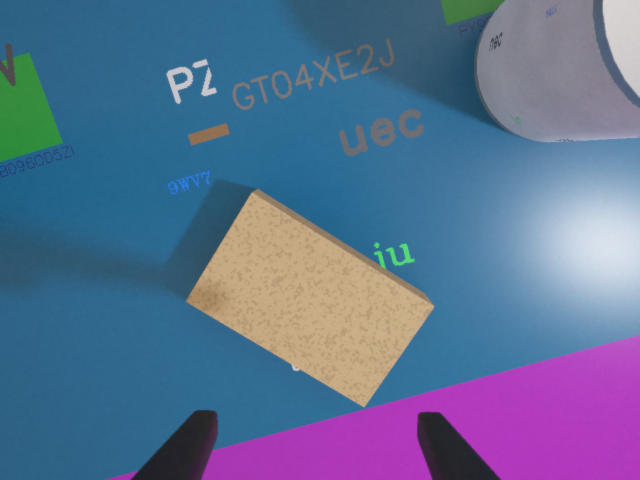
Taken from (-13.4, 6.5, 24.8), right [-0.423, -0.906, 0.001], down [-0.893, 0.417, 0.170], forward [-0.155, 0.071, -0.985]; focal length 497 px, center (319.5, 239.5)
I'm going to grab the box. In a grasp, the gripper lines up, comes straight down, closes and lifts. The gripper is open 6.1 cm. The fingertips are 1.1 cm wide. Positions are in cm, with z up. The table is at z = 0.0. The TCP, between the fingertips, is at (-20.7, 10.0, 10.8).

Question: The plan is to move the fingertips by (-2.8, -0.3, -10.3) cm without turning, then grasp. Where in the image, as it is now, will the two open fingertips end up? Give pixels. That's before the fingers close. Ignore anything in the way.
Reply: (288, 360) and (406, 361)

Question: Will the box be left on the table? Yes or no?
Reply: Yes
